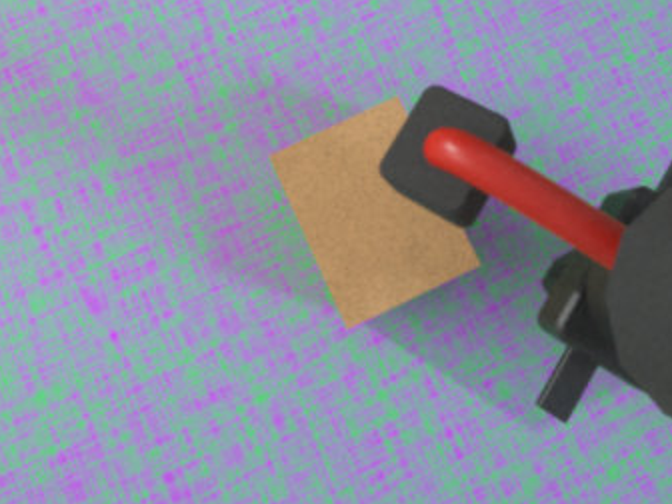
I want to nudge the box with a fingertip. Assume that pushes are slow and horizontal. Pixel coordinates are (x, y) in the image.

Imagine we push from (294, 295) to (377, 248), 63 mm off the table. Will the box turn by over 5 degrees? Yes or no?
Yes

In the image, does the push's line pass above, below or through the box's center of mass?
Below it

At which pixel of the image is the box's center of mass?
(372, 213)
